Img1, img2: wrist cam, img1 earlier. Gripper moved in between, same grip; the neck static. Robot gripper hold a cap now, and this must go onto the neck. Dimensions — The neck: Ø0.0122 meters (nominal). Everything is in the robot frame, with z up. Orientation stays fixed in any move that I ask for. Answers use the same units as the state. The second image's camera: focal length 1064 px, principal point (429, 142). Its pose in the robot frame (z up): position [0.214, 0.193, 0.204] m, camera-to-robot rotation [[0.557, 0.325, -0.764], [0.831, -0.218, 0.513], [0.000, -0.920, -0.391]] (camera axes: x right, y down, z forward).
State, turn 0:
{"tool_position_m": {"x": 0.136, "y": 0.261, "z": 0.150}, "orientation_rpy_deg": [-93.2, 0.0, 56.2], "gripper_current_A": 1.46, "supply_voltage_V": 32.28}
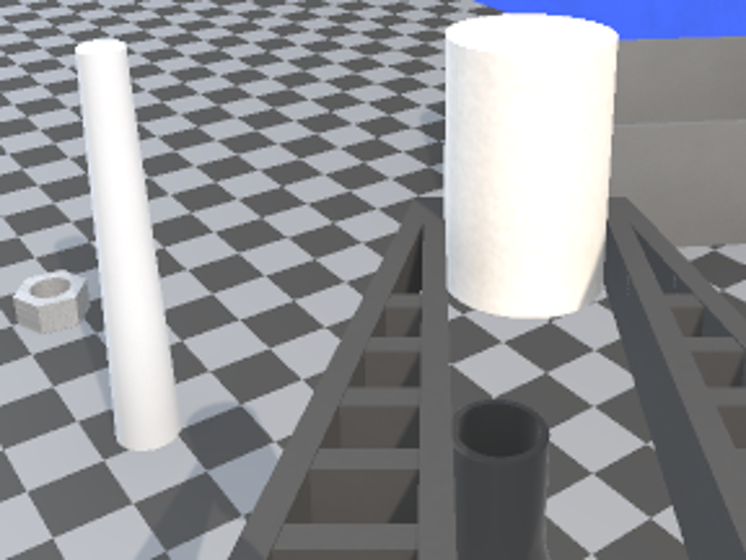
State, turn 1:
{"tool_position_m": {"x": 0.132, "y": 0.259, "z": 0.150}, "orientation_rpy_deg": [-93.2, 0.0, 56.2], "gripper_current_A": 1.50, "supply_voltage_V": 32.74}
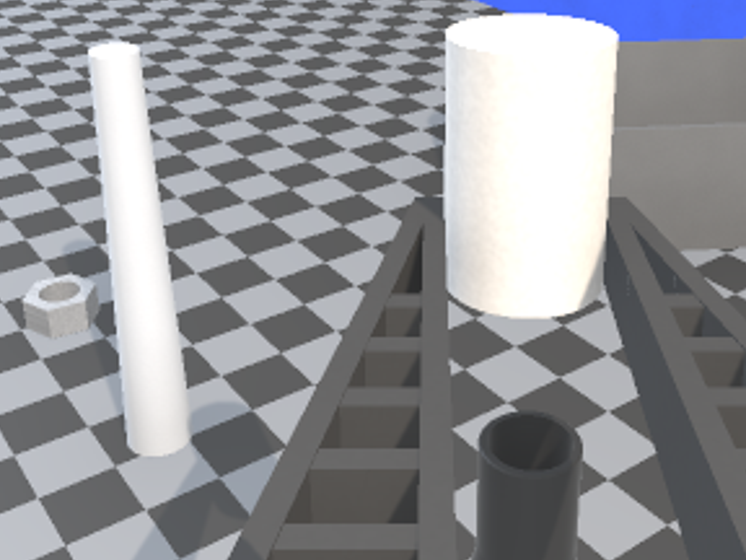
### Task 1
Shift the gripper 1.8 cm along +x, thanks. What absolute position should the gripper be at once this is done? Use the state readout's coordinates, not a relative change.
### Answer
{"x": 0.150, "y": 0.259, "z": 0.150}
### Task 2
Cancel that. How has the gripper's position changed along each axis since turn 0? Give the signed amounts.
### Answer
{"x": -0.004, "y": -0.002, "z": 0.000}
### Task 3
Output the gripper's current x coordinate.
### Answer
0.132
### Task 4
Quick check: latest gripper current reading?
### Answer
1.50 A
